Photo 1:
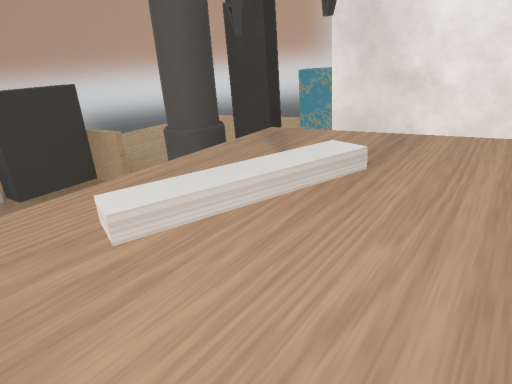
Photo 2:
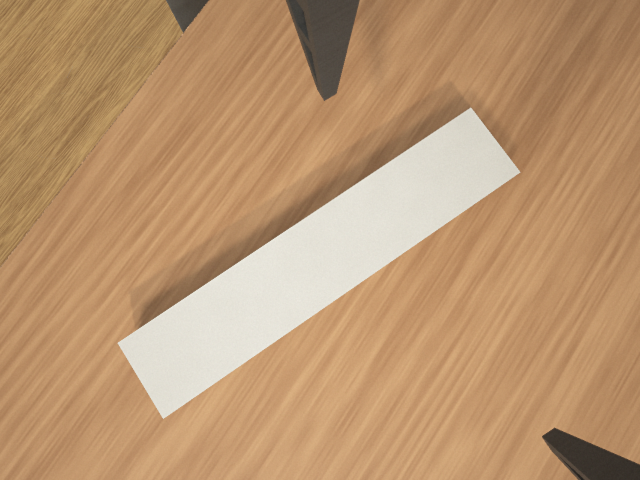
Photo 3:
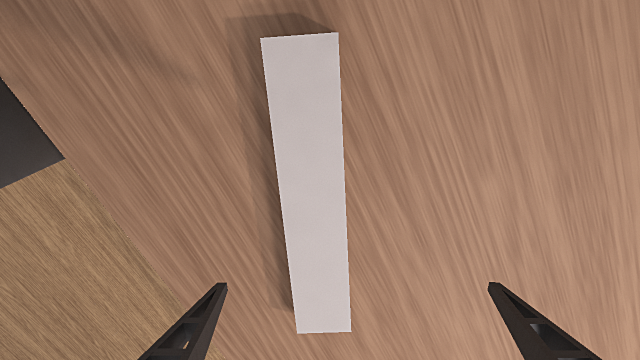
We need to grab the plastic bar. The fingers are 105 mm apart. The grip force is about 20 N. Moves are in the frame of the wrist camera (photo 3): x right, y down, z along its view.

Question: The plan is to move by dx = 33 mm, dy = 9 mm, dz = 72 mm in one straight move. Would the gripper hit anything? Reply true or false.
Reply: false

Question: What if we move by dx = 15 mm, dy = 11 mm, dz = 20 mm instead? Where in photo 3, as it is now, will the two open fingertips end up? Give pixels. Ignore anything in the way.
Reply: [270, 296] and [498, 297]

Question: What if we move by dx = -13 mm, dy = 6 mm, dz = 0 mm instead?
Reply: [195, 300] and [455, 300]

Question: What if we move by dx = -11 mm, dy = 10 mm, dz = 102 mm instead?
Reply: [251, 254] and [400, 254]

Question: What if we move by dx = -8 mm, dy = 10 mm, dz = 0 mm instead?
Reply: [208, 310] and [468, 310]
